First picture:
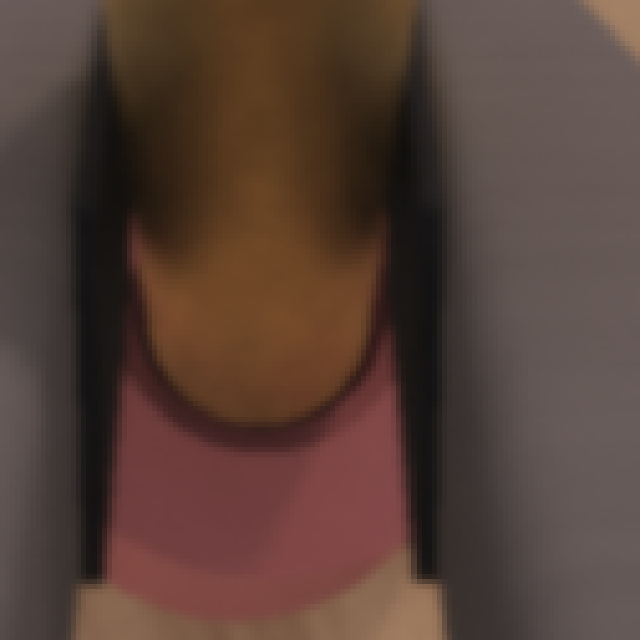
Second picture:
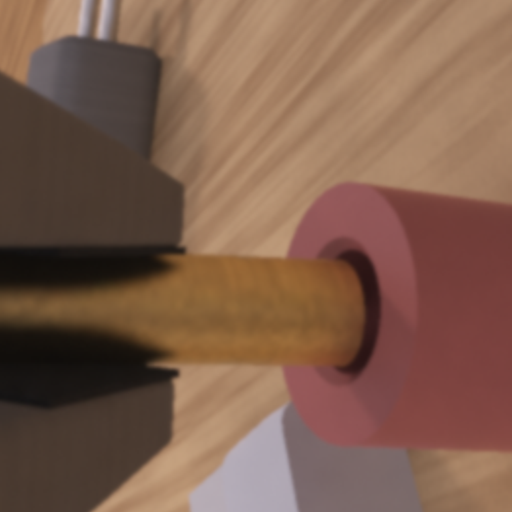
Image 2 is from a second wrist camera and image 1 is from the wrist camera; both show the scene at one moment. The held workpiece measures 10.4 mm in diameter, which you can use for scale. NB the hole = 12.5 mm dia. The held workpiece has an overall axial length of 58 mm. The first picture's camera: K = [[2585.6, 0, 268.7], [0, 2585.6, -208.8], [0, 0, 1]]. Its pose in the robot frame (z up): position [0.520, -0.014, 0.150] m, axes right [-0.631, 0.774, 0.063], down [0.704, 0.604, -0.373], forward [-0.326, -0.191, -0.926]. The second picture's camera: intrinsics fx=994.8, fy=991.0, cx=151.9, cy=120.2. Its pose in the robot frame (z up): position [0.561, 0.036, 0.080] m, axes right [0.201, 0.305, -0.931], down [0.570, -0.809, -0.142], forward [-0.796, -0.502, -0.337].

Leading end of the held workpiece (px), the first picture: (259, 315)
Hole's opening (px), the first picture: (261, 295)
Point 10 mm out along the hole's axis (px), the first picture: (275, 251)
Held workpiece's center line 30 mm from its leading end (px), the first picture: (258, 105)
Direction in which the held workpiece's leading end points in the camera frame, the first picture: [0.00, 0.44, 0.90]
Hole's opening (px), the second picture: (339, 310)
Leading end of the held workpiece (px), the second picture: (339, 312)
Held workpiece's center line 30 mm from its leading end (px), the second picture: (39, 304)
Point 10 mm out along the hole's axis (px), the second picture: (249, 302)
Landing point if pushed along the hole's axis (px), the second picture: (344, 313)
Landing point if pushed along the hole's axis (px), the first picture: (258, 317)
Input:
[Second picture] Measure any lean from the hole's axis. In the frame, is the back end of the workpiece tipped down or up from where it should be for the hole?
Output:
down
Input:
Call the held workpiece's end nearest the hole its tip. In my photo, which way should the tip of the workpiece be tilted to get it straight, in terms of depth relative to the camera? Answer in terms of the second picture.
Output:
Away from the camera
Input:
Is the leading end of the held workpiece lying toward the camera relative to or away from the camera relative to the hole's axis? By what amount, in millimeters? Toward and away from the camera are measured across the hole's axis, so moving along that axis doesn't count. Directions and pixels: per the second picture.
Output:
Toward, 1.1 mm
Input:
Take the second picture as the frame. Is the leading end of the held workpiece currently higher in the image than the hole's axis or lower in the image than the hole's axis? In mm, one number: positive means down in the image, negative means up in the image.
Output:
0.2
